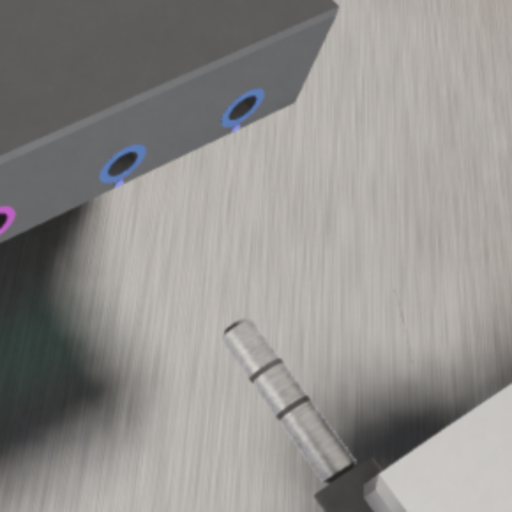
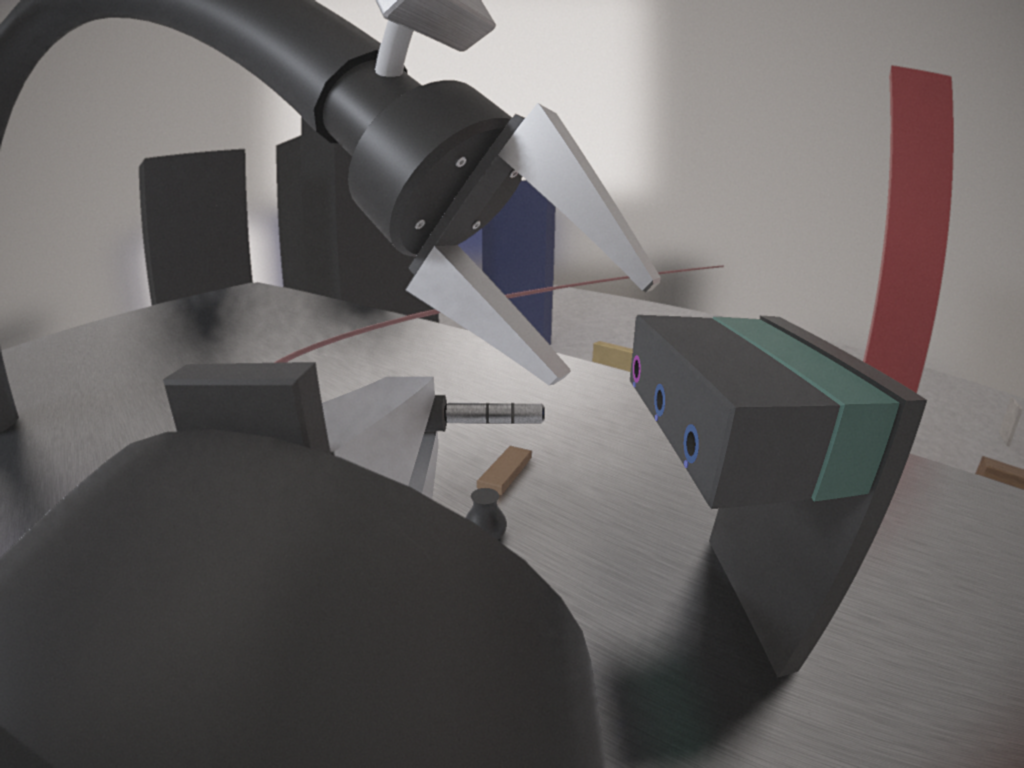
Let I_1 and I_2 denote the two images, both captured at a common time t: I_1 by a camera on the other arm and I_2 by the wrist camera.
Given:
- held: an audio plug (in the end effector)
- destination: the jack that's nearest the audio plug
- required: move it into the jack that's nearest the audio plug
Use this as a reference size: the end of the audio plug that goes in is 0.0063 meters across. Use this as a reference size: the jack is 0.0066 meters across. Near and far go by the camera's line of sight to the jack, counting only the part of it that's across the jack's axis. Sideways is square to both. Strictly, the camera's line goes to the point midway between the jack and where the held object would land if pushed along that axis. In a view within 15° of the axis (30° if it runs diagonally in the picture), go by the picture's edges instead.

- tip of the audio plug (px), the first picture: (234, 326)
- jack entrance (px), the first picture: (122, 163)
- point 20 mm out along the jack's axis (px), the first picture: (185, 245)
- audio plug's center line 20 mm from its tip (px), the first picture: (304, 424)
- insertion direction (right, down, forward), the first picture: [-0.51, -0.76, 0.40]
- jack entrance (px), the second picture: (659, 400)
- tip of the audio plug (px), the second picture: (544, 413)
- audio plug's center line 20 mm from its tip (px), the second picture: (477, 413)
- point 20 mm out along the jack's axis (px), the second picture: (597, 400)
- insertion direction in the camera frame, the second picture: [1.00, 0.00, 0.02]
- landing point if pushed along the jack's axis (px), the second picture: (658, 412)
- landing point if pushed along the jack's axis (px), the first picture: (120, 176)
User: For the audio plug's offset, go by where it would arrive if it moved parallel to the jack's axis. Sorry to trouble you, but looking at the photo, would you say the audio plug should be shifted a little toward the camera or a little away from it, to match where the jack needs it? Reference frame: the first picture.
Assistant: toward
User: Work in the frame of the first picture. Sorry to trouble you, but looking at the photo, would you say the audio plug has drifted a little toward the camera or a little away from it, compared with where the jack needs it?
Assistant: away
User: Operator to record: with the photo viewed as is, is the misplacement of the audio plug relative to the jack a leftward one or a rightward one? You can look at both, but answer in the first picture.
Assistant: Leftward
